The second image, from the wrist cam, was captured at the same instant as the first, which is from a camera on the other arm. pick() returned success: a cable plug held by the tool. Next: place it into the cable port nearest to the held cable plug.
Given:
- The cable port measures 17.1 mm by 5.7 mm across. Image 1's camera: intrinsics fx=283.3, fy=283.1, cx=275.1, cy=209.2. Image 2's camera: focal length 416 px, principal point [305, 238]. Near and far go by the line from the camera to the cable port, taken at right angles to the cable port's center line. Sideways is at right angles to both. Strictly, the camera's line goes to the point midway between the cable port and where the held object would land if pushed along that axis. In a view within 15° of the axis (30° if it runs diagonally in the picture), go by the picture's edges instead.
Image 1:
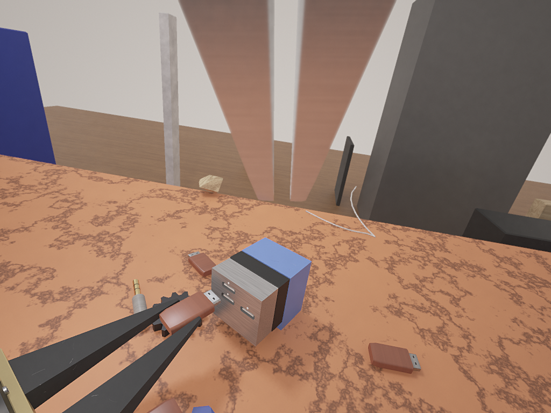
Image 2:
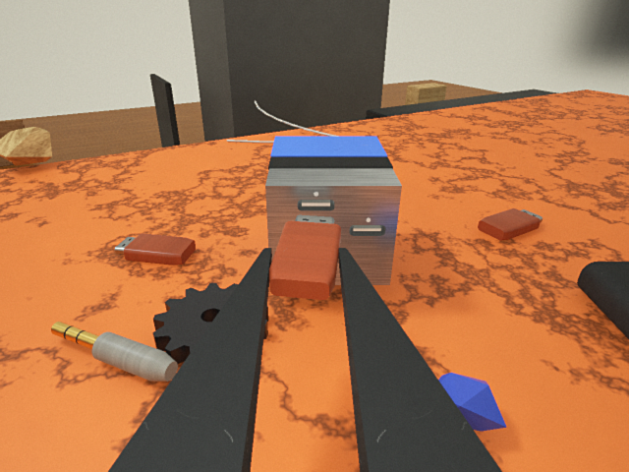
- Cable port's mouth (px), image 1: [228, 287]
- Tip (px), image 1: [215, 296]
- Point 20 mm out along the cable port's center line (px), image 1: [211, 299]
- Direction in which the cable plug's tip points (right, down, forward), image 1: [0.71, -0.29, 0.64]
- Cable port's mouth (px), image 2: [316, 205]
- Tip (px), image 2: [315, 220]
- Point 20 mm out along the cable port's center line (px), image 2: [317, 225]
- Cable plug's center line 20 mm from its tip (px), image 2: [309, 247]
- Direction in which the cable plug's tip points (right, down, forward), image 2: [0.14, -0.55, 0.83]
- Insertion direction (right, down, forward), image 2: [0.00, -0.48, 0.88]
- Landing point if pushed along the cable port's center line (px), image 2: [314, 206]
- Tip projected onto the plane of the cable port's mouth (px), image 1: [227, 287]

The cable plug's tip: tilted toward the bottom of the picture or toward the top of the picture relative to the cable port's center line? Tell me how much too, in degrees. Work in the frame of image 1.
3.5 deg down

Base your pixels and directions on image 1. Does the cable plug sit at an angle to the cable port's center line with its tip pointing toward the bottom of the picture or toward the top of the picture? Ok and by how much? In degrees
3.5 deg down

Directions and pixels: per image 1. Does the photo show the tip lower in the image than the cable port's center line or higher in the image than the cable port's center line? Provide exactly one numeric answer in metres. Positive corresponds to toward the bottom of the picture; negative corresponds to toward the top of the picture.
-0.0003

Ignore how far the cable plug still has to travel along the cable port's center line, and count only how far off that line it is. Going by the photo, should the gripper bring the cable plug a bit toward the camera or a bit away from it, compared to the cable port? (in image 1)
A bit toward the camera, 0.8 mm.

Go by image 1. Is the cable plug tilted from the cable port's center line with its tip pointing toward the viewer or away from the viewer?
Toward

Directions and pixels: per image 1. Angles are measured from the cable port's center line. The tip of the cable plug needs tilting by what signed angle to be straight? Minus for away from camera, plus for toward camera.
-8.5°

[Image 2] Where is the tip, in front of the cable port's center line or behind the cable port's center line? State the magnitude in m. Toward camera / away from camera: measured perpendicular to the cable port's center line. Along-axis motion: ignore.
0.0004 m behind
